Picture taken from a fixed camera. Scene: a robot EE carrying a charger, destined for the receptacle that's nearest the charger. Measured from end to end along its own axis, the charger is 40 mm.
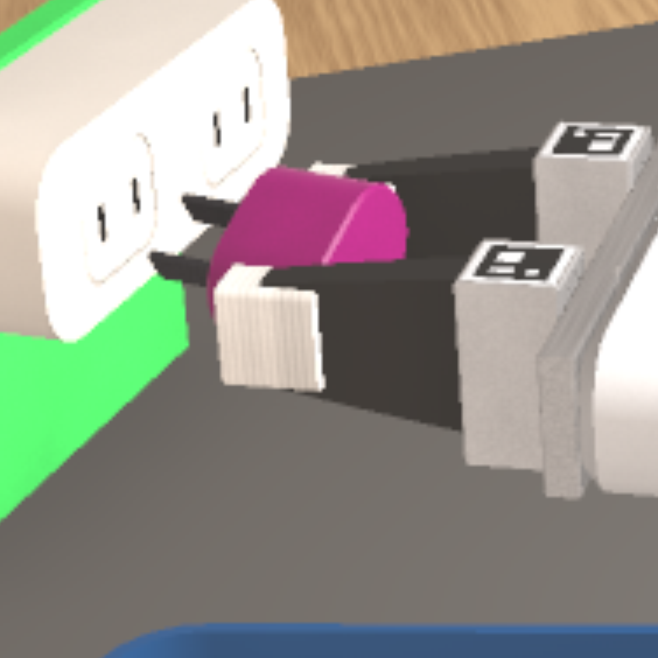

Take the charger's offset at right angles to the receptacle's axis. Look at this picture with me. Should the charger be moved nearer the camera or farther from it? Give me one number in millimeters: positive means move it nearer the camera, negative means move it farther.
-3.5 mm

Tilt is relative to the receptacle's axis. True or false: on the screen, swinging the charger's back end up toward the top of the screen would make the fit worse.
False

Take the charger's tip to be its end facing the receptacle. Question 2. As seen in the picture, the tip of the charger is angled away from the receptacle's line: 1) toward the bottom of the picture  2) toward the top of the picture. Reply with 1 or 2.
2

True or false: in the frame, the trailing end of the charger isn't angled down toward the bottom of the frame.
False

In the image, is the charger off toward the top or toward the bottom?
Bottom

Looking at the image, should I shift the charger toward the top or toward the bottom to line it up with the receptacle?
Shift it toward the top of the image.

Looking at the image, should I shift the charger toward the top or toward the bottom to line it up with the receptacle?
Shift it toward the top of the image.

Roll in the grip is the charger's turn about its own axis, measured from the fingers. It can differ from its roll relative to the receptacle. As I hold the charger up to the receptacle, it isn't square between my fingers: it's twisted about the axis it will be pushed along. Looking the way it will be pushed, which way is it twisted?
Counterclockwise

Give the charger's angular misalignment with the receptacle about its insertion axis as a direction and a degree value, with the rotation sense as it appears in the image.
anticlockwise 30 deg

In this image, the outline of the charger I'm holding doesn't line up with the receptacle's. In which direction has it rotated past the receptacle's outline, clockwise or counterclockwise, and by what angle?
Counterclockwise, 30°.

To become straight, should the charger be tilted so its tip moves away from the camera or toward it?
It should be tilted so its tip moves toward the camera.
